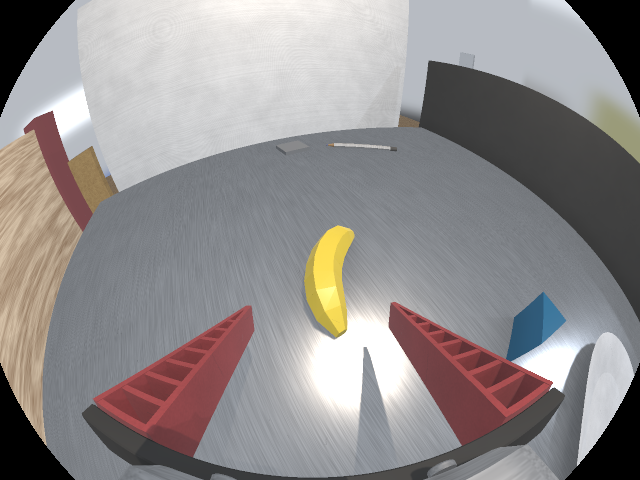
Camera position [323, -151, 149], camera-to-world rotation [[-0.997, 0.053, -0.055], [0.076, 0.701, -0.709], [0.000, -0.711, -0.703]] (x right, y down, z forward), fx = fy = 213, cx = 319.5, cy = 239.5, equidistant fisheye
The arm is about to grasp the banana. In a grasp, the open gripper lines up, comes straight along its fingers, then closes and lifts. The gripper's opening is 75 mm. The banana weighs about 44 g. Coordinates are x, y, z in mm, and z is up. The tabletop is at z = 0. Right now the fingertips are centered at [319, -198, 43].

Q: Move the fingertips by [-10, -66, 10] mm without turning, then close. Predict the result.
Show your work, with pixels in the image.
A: Open fingertips: [274, 224] and [379, 222]
Their height above the table: 53 mm
Way in: clear.
Between the pads: nothing. They close 28 mm to the side of it.
Answer: The fingers miss it, and close on air.
